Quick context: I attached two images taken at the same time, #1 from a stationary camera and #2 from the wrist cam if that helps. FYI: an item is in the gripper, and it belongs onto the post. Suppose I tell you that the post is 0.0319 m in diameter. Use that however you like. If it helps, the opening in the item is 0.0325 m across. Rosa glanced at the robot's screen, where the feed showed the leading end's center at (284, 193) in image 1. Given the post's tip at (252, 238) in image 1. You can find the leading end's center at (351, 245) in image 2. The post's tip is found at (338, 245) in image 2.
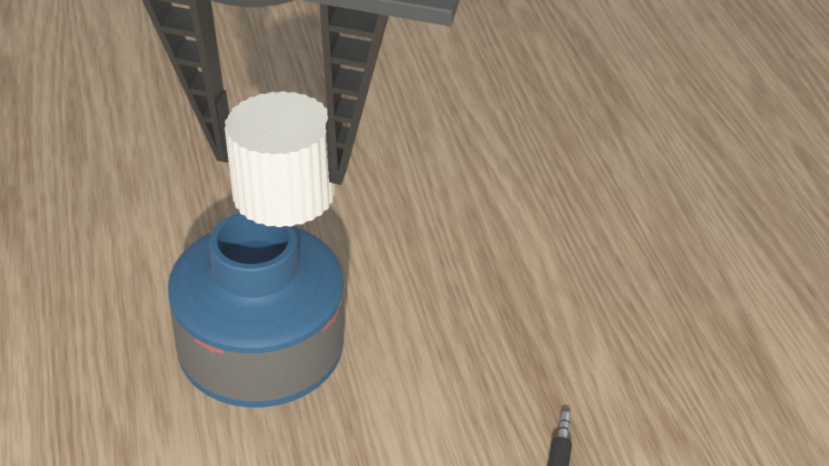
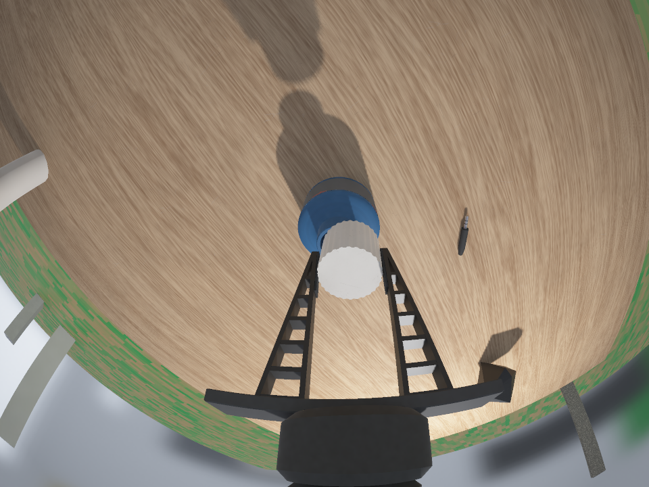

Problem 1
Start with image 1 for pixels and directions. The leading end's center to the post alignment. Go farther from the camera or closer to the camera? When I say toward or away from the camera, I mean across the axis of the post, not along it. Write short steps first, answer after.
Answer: Image 1: leading end at (284, 193), post at (252, 238)
Image 2: leading end at (351, 245), post at (338, 245)
Let g be the gap along the axis, d the offset away from image 1's camera, and s the offset to the right in image 1
s ≈ 12.1 mm
In image 1 it looks 15.3 mm out along the axis: 0.72 g + 0.7 d - 0.01 s = 15.3
In image 2 it looks 0.0 mm out along the axis: 0.54 g - 0.76 d - 0.37 s = 0.0
Solving: g = 16.1 mm, d = 5.5 mm
Final answer: Closer

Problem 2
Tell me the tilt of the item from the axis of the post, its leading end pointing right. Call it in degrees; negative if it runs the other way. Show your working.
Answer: Leading end at (284, 193)
30 mm back along its center line: (278, 126)
If it were straight, that would be at (280, 128)
The difference has a component of 2.1 px left
At about 2.94 px/mm, that's 2.1 / 2.94 = 0.7 mm
Its back end leans asin(0.7 / 30) = 1° that way, so its leading end points right
Final answer: +1

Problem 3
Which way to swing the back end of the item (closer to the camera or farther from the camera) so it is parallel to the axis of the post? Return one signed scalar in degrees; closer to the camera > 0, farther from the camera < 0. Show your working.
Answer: If it were straight, the item would be seen about 48° from end-on
It's seen about 51° from end-on
Its back end leans 51 - 48 = 3° farther from the camera, so its leading end points closer to the camera
Final answer: +3

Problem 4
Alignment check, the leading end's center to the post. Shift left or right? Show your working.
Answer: Leading end at (284, 193), post at (252, 238)
Gap along the axis ≈ 16.2 mm
Pushed straight on, it lands at (285, 226)
Its miss has a component of 33.3 px right
Scale that way ≈ 2.75 px/mm
Offset = 33.3 / 2.75 = 12.1 mm
Final answer: Left
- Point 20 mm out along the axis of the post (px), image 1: (249, 198)
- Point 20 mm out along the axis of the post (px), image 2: (337, 261)
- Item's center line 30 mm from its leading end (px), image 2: (349, 273)
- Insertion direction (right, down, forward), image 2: [0.07, -0.53, 0.84]
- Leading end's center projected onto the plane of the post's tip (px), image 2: (350, 233)
